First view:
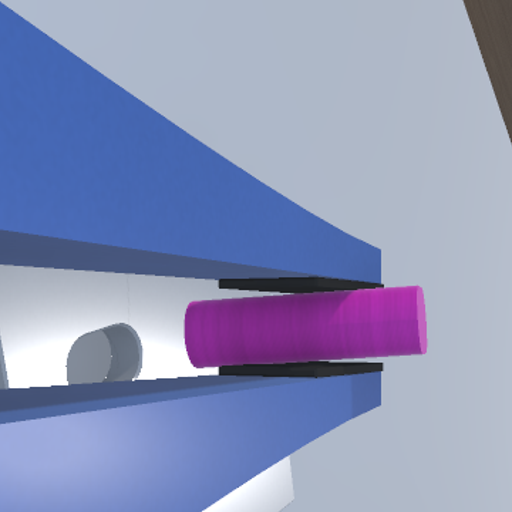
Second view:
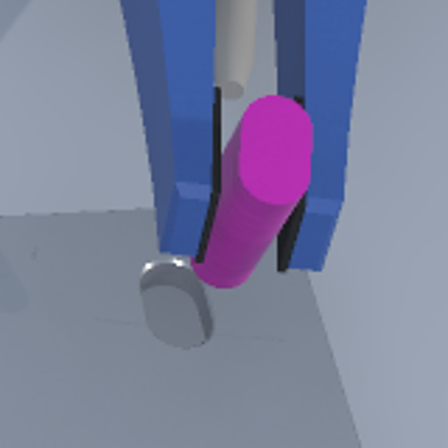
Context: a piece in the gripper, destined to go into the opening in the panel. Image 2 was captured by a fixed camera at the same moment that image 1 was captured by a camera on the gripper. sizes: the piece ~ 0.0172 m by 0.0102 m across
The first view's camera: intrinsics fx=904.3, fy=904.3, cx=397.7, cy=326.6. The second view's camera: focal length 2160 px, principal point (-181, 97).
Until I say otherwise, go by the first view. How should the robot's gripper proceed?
Tilt the piece's tail end 4 degrees toward the bottom of the picture and 17 degrees to the near side, pivoting on its leading end. Turn it 13 degrees counterclockwise, as seen from its tail end. Move the piece 5 mm toward the bottom of the picture. Then slide it straight in.
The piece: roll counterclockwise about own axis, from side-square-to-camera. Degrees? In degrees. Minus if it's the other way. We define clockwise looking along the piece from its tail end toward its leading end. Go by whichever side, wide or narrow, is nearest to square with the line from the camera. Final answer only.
-1
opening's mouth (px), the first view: (106, 362)
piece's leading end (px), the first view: (202, 334)
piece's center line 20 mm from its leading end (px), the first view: (329, 326)
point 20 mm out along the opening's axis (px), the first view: (209, 364)
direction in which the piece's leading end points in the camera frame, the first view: [-0.99, 0.06, 0.10]
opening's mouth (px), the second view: (176, 302)
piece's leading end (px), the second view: (223, 237)
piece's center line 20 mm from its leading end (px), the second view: (252, 188)
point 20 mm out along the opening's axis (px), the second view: (195, 224)
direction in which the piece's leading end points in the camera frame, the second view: [-0.05, 0.43, 0.90]
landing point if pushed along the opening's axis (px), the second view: (204, 309)
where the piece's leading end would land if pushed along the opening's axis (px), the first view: (109, 334)
